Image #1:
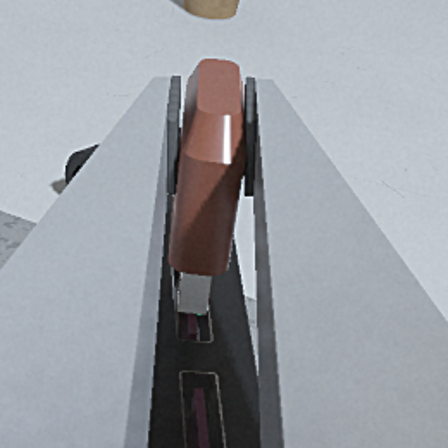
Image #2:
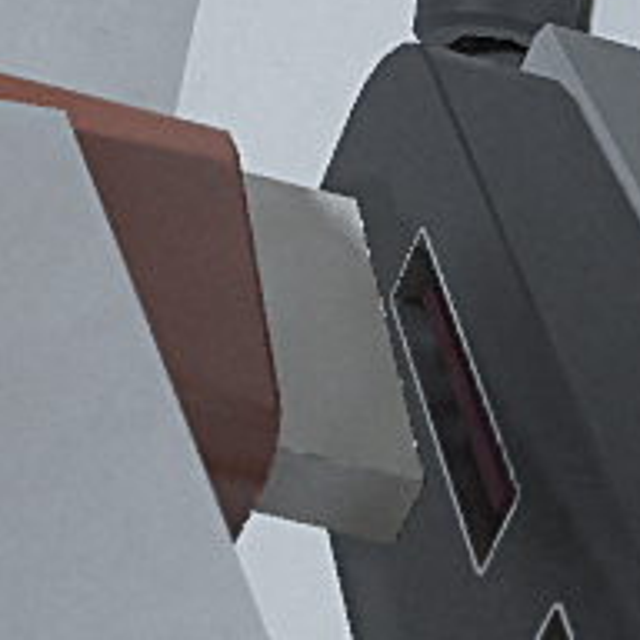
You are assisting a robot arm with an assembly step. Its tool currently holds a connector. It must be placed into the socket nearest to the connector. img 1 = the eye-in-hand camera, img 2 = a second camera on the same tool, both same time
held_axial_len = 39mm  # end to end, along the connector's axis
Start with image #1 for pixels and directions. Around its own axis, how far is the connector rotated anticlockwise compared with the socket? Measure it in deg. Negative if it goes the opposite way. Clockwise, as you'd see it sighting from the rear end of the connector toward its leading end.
-5
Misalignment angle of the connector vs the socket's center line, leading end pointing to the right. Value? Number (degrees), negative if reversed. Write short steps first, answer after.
Leading end at (193, 270)
30 mm back along its center line: (212, 132)
If it were straight, that would be at (213, 131)
The difference has a component of 1.2 px to the left
At about 5.54 px/mm, that's 1.2 / 5.54 = 0.2 mm
Its rear end leans asin(0.2 / 30) = 0° that way
So: 0
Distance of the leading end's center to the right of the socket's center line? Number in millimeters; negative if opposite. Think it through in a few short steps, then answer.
Leading end at (193, 270), socket at (190, 294)
Gap along the axis ≈ 5.0 mm
Pushed straight in, it lands at (190, 291)
Its miss has a component of 0.5 px to the left
Scale that way ≈ 5.14 px/mm
Offset = 0.5 / 5.14 = 0.1 mm
So: -0.1
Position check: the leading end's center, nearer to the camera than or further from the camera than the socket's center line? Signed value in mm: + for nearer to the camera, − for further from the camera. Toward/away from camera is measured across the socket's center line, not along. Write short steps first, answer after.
Image #1: leading end at (193, 270), socket at (190, 294)
Image #2: leading end at (375, 359), socket at (449, 386)
Let g be the gap along the axis, d the offset away from image #1's camera, and s the offset to the right in image #1
s ≈ -0.1 mm
In image #1 it looks 4.7 mm out along the axis: 0.83 g + 0.56 d = 4.7
In image #2 it looks -0.5 mm across the axis (down is positive): -0.64 d - 0.77 s = -0.5
Solving: g = 5.1 mm, d = 0.9 mm
So: -0.9
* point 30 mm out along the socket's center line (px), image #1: (210, 158)
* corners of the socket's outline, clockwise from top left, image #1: (171, 252), (201, 254), (211, 341), (178, 339)
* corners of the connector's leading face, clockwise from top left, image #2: (358, 198), (428, 483), (395, 548), (331, 256)
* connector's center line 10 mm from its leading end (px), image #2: (233, 324)
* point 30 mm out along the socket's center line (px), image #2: (18, 275)
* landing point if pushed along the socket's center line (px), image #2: (446, 377)
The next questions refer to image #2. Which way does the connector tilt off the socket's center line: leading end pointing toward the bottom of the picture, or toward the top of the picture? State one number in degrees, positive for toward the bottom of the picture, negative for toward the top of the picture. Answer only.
-1
